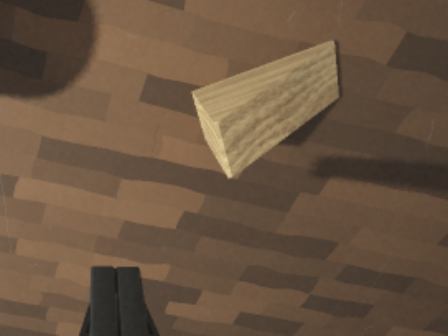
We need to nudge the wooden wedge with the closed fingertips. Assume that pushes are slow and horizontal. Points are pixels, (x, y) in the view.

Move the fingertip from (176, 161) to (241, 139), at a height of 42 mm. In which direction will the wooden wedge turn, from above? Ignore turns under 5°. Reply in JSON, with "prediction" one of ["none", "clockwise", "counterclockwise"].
{"prediction": "none"}
